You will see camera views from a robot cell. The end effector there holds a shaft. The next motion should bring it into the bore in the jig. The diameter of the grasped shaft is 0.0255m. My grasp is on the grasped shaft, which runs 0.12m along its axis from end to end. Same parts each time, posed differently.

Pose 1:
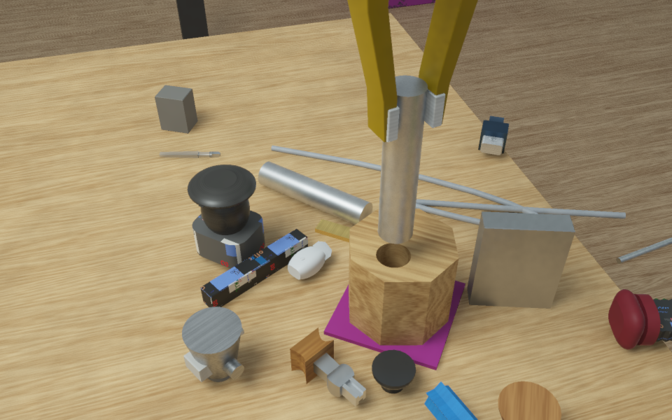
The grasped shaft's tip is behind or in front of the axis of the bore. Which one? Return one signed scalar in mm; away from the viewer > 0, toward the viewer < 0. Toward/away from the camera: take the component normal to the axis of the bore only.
0.0
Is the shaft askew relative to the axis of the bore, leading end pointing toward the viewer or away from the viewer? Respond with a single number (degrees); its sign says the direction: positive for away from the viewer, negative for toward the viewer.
0.0
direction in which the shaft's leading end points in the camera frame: [0.00, 0.76, 0.65]

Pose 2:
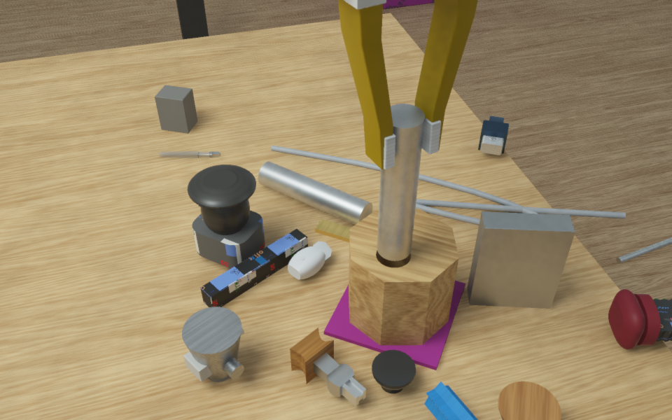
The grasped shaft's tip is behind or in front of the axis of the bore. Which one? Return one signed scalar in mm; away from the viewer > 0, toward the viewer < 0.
+0.1
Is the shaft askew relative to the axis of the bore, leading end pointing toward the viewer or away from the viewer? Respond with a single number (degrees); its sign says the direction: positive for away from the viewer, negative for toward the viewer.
+3.5
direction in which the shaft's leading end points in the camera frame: [0.01, 0.72, 0.70]
